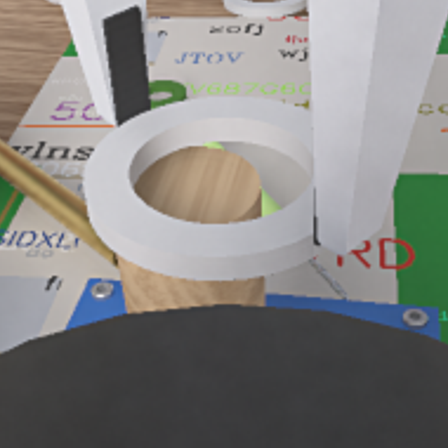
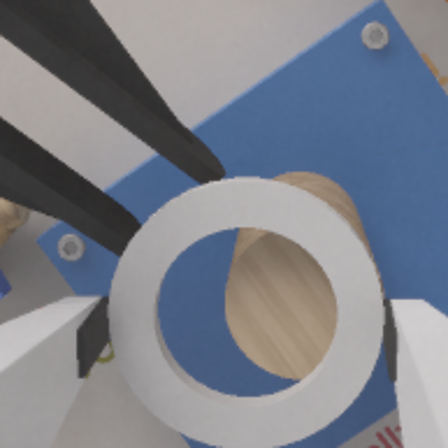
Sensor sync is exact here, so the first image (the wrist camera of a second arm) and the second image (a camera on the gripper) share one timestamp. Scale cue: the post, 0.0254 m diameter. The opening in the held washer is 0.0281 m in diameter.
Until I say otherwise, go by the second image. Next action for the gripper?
Move the held washer 9 mm right. Then slide it straight on.
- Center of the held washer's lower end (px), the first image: (221, 190)
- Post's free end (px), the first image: (183, 187)
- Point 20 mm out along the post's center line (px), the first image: (171, 77)
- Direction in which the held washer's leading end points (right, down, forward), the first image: [0.06, 0.77, 0.63]
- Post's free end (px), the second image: (304, 302)
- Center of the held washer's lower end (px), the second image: (247, 310)
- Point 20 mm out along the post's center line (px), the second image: (306, 336)
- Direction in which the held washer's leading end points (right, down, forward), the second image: [0.01, -0.16, 0.99]
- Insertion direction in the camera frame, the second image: [-0.02, -0.16, 0.99]
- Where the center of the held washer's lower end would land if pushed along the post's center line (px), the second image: (248, 305)
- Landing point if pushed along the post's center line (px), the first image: (223, 207)
